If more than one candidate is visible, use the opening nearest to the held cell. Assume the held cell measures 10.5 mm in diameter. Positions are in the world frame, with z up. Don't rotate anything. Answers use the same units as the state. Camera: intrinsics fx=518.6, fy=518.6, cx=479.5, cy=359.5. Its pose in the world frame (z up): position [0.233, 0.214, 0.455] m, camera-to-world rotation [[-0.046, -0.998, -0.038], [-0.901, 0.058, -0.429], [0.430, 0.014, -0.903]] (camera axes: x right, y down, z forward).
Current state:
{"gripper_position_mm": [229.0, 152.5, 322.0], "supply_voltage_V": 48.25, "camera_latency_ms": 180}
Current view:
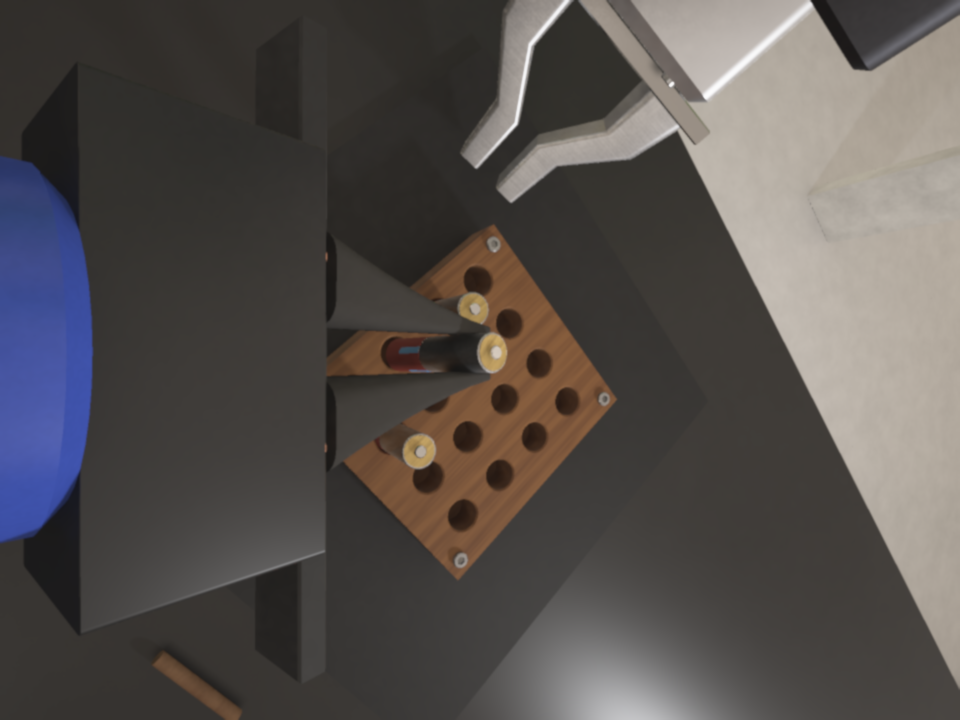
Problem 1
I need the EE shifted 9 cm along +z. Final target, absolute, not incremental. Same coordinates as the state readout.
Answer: [229.0, 152.5, 412.0]
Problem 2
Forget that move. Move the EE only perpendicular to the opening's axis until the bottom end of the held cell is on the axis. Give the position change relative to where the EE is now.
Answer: [0.5, -2.9, 0.0]
